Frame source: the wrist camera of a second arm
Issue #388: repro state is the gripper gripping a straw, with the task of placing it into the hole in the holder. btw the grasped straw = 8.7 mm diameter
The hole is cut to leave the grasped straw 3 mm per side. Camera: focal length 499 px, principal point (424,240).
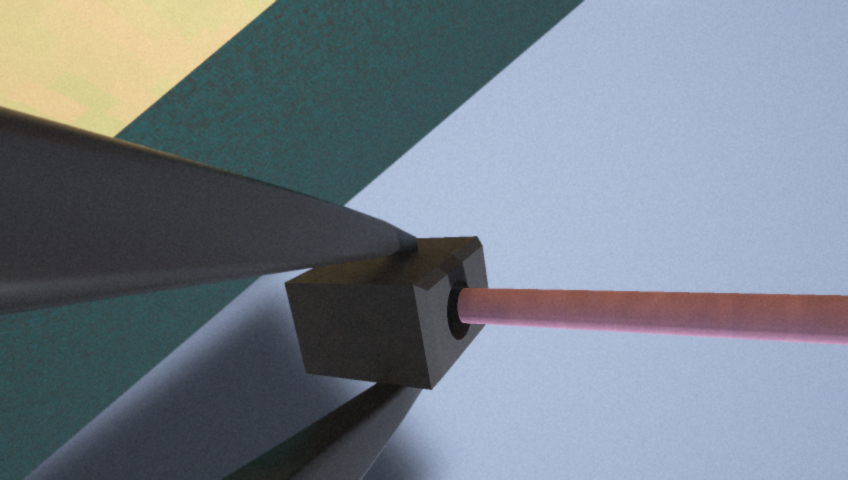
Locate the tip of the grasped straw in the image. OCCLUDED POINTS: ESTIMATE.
(464,305)
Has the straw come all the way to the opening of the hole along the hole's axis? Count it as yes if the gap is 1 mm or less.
yes
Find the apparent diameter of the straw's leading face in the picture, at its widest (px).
35 px
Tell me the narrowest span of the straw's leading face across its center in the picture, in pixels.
14 px
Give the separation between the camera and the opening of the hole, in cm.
12.3 cm
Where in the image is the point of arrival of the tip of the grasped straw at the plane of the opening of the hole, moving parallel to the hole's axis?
(464,305)
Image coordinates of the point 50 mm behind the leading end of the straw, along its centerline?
(694,314)
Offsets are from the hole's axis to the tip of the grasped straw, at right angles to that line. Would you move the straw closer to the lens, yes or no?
Yes
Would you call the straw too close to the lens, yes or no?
No
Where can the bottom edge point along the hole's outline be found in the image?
(459,339)
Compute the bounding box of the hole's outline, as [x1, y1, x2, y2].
[447, 279, 472, 339]
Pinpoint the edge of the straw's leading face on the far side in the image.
(471,305)
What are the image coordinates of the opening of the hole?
(460,309)
